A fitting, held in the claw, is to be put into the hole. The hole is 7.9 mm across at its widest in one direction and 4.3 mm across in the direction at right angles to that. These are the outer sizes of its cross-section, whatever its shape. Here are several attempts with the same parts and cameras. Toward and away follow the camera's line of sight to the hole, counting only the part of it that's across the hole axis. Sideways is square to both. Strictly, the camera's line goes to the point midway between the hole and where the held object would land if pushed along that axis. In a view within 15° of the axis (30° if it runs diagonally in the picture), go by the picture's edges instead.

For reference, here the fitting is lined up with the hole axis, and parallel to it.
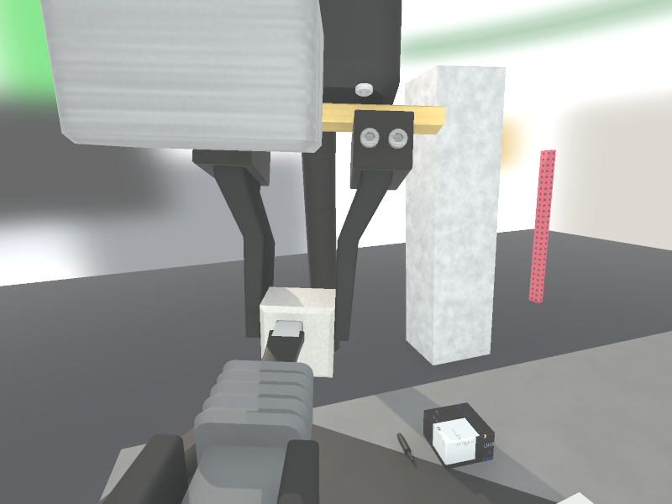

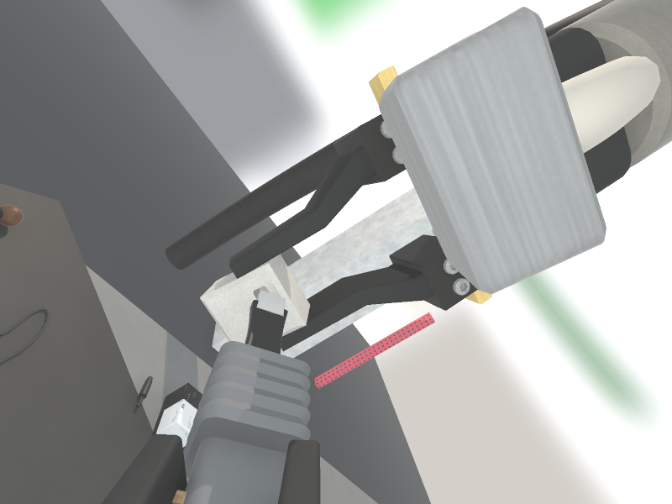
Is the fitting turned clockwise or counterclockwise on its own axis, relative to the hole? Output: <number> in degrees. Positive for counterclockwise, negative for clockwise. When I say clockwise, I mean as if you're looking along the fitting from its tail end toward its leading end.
38
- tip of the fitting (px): (270, 299)
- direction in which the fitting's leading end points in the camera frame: [-0.06, -0.45, 0.89]

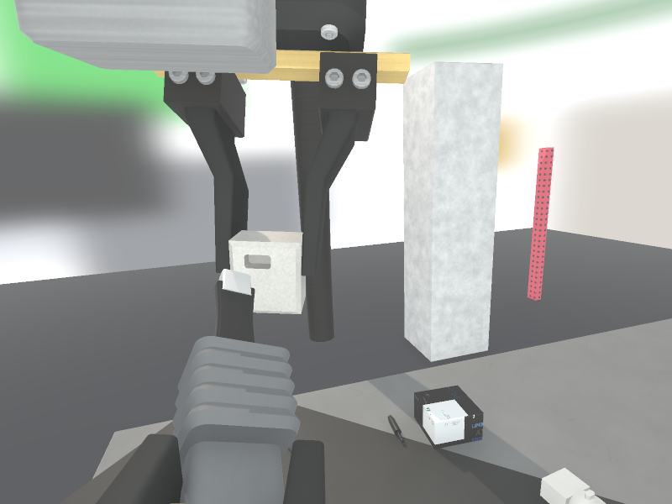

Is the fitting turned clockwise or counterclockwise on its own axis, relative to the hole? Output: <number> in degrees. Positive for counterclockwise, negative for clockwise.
-24
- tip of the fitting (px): (235, 277)
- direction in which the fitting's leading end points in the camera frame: [-0.22, -0.57, 0.79]

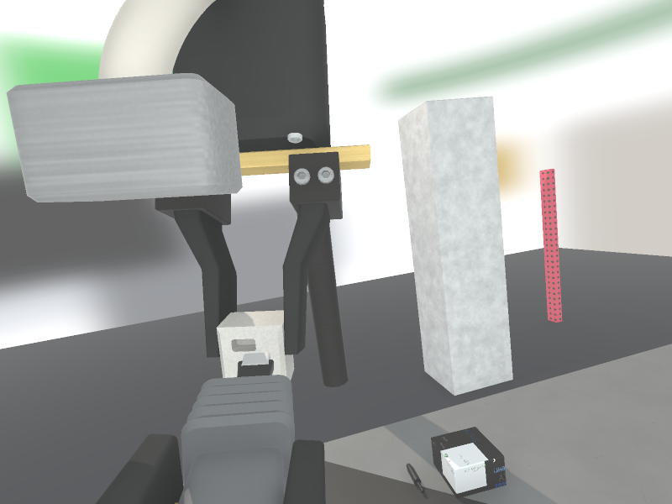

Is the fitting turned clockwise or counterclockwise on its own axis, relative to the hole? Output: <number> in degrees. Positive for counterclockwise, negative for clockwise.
-4
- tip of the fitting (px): (257, 359)
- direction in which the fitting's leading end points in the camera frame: [-0.15, -0.11, 0.98]

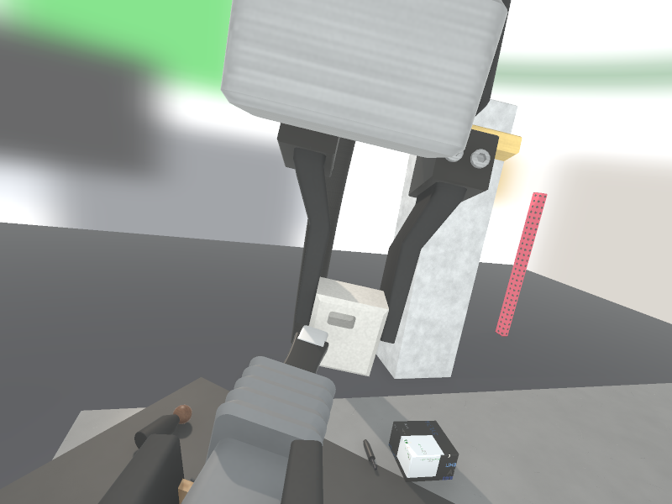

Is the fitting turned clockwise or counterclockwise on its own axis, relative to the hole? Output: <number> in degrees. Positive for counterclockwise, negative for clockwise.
-3
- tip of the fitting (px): (314, 334)
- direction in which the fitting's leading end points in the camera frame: [0.15, -0.26, 0.96]

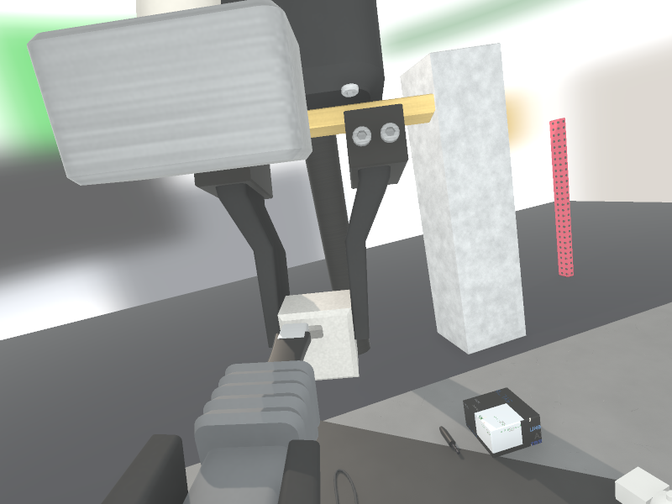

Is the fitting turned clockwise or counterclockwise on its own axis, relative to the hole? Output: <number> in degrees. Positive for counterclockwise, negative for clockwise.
-2
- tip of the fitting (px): (296, 329)
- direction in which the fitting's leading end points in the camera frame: [0.05, -0.28, 0.96]
